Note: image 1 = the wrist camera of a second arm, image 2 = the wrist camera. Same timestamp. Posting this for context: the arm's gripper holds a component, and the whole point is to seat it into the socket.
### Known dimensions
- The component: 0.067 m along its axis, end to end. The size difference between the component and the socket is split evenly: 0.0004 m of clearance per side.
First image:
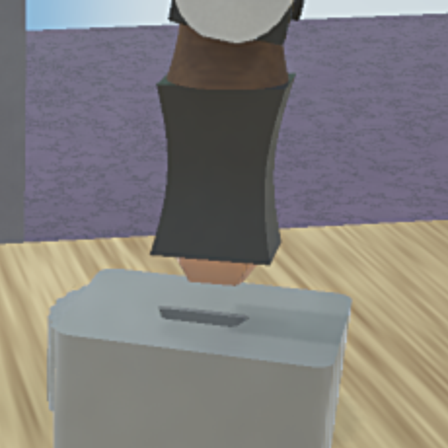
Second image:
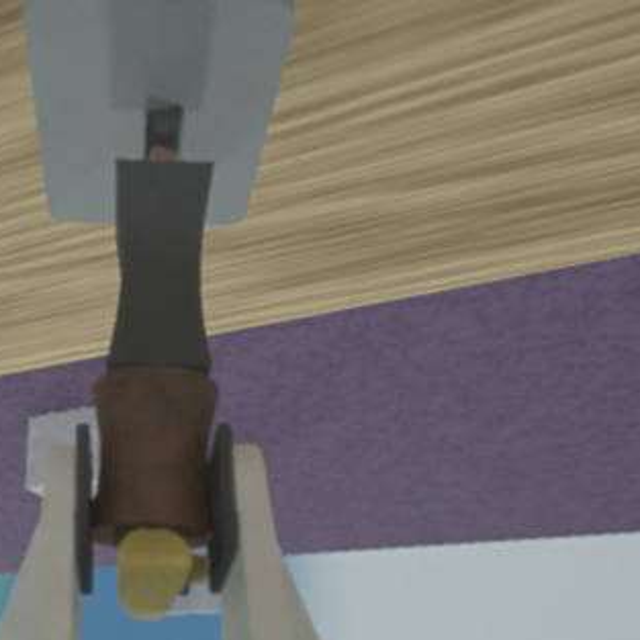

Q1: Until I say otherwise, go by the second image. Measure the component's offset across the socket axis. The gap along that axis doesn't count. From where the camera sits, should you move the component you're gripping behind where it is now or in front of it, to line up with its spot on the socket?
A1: Behind
